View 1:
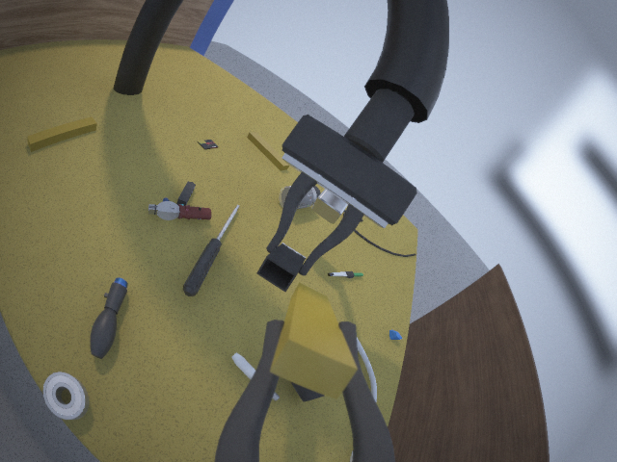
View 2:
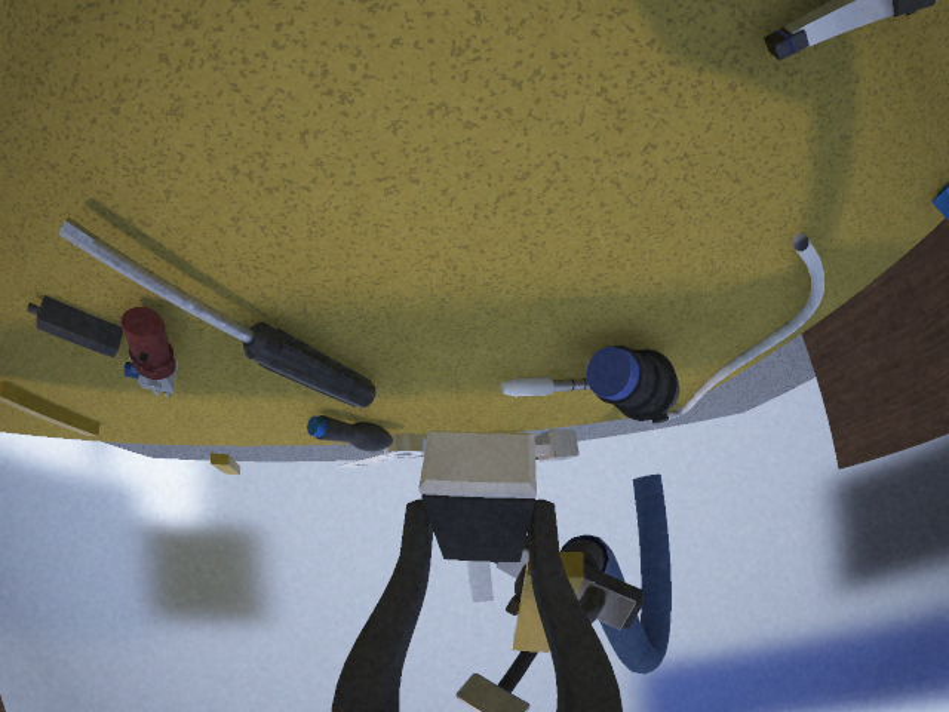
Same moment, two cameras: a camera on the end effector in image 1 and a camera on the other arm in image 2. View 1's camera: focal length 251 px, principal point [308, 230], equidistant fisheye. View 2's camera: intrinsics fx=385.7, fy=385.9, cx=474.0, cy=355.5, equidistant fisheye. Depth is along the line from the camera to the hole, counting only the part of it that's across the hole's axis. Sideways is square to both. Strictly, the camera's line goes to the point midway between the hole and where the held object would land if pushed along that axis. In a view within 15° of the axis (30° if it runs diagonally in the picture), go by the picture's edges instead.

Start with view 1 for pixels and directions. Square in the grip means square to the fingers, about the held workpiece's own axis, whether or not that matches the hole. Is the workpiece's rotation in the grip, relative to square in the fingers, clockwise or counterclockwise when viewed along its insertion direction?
Clockwise

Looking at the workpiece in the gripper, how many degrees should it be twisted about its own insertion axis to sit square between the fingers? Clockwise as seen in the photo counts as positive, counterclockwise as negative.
-26.5°

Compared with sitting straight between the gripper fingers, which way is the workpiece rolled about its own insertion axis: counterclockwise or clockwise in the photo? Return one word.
clockwise

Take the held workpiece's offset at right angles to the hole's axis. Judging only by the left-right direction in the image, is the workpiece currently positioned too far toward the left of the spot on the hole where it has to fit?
No

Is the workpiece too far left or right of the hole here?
right

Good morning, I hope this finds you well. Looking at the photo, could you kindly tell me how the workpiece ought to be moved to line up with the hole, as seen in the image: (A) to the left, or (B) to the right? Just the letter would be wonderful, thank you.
A

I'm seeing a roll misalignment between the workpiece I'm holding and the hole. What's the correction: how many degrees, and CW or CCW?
4.8° CW

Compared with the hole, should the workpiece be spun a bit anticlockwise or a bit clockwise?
clockwise

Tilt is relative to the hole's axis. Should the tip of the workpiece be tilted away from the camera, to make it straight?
No

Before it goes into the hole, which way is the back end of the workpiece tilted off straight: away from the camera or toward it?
The back end is tilted 12.9° toward the camera.
